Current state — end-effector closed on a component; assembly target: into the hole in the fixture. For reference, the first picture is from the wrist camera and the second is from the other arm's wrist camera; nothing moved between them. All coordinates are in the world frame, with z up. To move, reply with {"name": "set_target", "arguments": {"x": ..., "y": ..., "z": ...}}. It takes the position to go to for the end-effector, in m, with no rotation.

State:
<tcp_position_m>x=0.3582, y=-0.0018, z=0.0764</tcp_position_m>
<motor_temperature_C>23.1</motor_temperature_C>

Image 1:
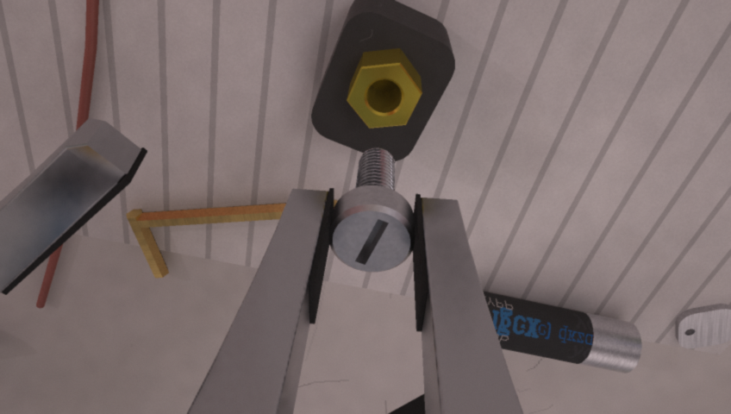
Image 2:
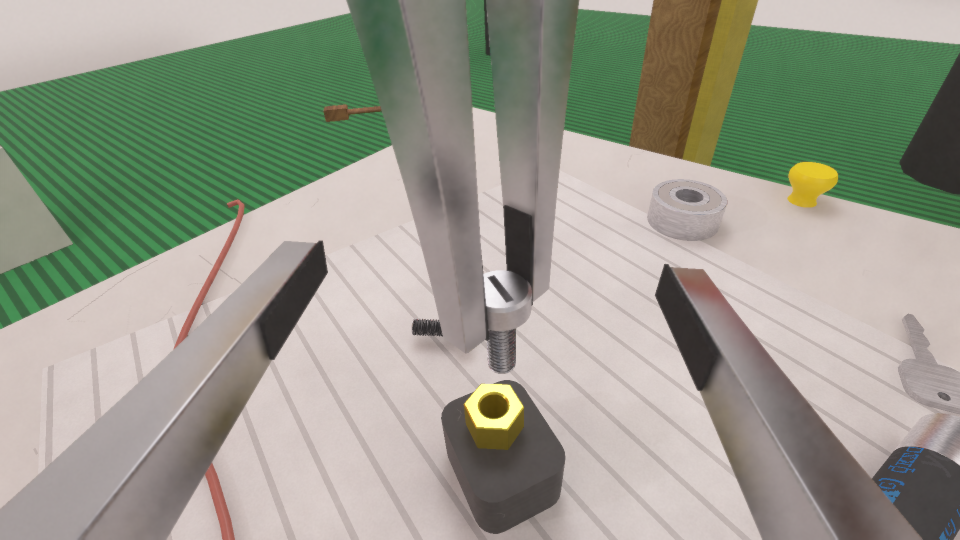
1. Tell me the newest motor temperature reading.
23.1 C
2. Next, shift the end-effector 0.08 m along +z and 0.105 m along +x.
{"name": "set_target", "arguments": {"x": 0.4632, "y": -0.0018, "z": 0.1564}}
